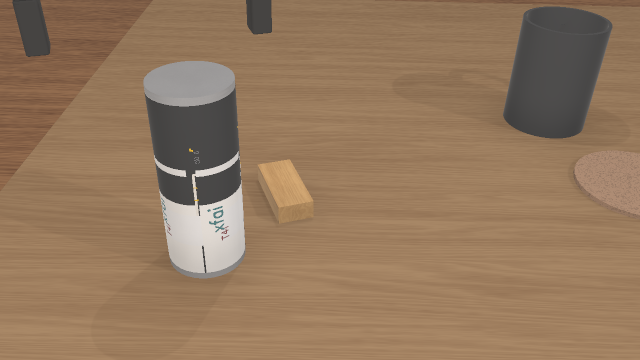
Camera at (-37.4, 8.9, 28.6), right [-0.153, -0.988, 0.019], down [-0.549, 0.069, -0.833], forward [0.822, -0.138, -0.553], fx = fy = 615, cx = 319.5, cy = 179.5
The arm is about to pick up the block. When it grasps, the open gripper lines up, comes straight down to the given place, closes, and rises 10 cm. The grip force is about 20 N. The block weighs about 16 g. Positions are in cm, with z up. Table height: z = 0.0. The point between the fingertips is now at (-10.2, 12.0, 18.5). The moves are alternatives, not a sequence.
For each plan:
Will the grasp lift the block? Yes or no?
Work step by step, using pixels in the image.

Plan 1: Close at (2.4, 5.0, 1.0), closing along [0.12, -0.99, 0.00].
Open fingertips: (229, 198) and (337, 183)
Their height above the table: 1.0 cm
Way in: clear.
The fingers overlap it by 0.5 cm from their tips.
Width at the pads: 2.7 cm
Once gripped, the pads press on it head-on.
Weight: about 16 g
Center of mass: (284, 189), 0.5 cm horizontally from the middle of where it's gripped
The pads can hold that.
Answer: Yes

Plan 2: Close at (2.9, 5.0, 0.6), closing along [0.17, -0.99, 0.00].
Open fingertips: (231, 200) and (336, 182)
Their height above the table: 0.6 cm
Way in: clear.
The fingers overlap it by 0.9 cm from their tips.
Width at the pads: 2.7 cm
Once gripped, the pads press on it head-on.
Weight: about 16 g
Center of mass: (284, 189), 0.1 cm horizontally from the middle of where it's gripped
The pads can hold that.
Answer: Yes
